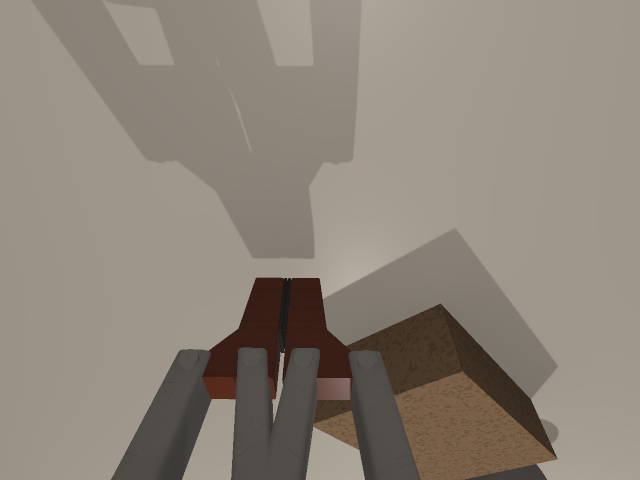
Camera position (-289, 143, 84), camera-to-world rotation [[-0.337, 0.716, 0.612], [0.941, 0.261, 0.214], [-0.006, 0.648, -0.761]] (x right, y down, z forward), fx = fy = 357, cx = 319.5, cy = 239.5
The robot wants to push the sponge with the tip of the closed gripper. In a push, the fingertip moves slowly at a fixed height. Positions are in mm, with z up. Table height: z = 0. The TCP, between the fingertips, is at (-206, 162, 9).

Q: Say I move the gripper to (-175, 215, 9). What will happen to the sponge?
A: It slides along with almost no turn.

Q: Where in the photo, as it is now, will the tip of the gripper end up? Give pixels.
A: (392, 369)

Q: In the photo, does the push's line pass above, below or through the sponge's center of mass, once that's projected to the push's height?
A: Through it

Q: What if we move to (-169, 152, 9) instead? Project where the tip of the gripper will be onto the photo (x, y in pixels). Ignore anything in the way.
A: (235, 347)
